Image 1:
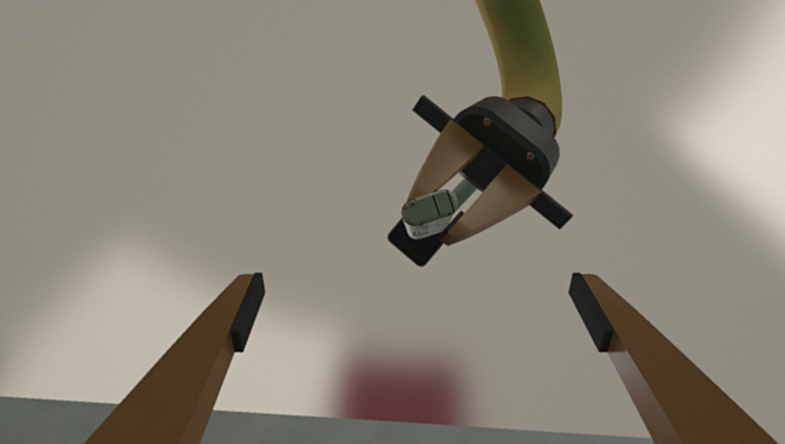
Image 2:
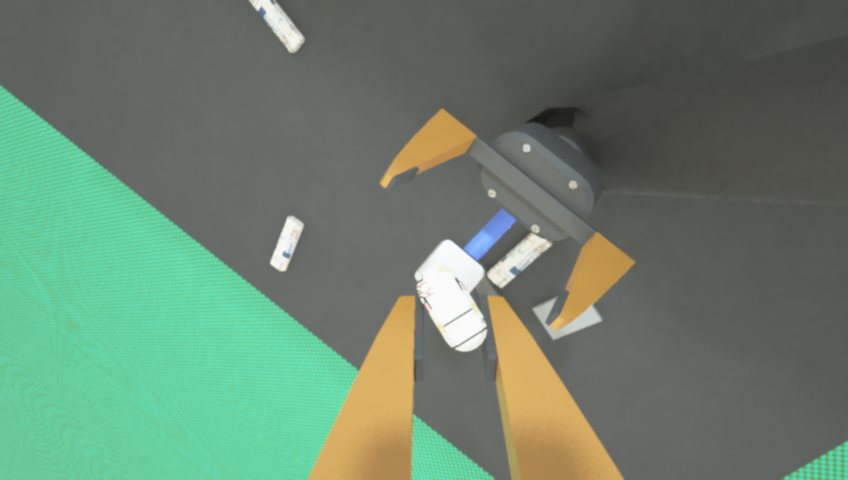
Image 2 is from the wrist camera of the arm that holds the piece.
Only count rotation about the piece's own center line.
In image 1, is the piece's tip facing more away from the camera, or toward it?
Toward
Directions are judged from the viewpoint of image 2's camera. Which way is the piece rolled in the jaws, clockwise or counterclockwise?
Counterclockwise
